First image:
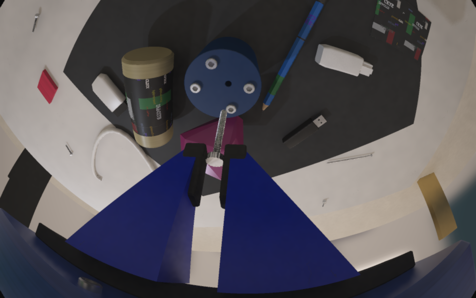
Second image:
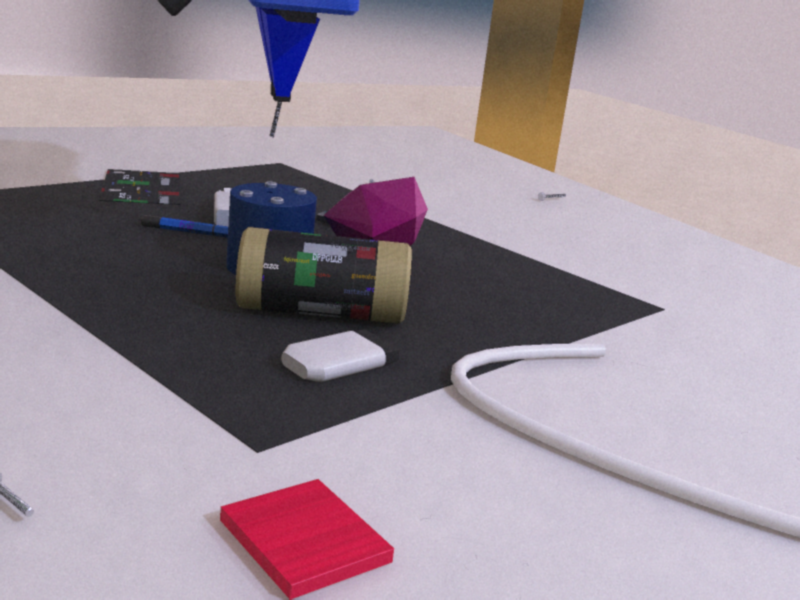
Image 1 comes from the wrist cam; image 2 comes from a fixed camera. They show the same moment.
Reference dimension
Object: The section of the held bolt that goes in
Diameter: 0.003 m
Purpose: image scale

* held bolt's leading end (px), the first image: (224, 111)
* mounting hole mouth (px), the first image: (228, 83)
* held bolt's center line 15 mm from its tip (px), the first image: (219, 137)
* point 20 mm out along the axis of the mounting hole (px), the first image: (225, 99)
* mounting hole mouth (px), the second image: (269, 191)
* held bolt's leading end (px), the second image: (271, 136)
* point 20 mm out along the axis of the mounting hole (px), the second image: (271, 157)
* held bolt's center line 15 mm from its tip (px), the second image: (277, 110)
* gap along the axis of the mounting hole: 32 mm
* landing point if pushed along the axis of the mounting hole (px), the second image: (268, 191)
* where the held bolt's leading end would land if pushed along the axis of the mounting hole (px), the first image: (229, 83)
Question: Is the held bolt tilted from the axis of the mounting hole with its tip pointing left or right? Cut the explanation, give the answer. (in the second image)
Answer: left
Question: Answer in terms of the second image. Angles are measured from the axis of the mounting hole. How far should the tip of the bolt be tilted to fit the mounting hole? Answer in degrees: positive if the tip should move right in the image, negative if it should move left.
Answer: +9°
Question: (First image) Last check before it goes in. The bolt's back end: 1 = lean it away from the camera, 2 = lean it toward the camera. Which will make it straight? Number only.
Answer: 2
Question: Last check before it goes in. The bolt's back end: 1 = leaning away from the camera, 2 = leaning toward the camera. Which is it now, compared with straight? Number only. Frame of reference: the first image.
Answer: 1
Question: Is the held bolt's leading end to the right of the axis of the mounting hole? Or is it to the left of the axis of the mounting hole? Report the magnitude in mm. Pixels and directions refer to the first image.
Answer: 0 mm
